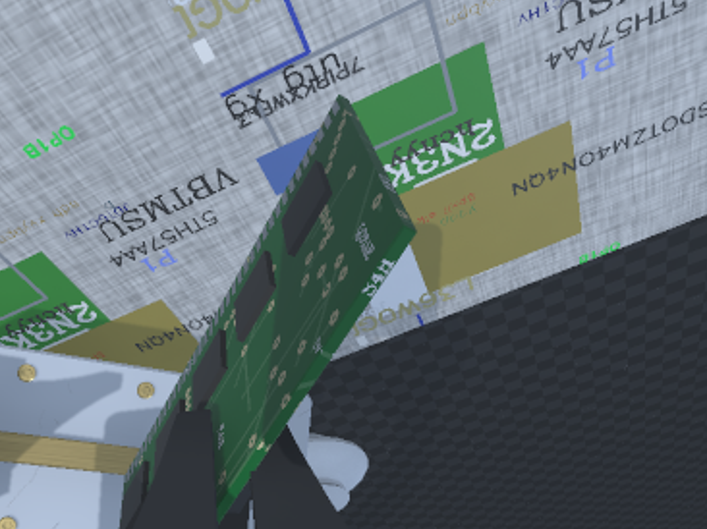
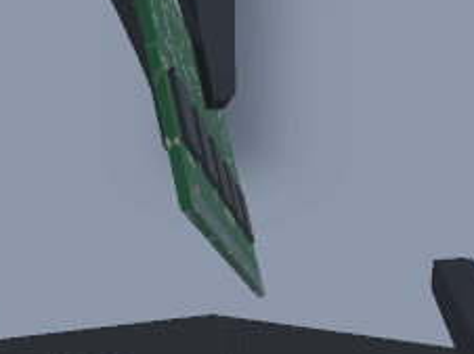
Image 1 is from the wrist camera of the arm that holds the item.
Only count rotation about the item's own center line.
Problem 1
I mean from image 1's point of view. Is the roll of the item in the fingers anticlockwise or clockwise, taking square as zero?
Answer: Clockwise
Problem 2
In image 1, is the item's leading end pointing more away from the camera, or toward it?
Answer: Away
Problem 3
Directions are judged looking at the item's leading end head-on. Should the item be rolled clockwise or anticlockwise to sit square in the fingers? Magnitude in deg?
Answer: 30° clockwise
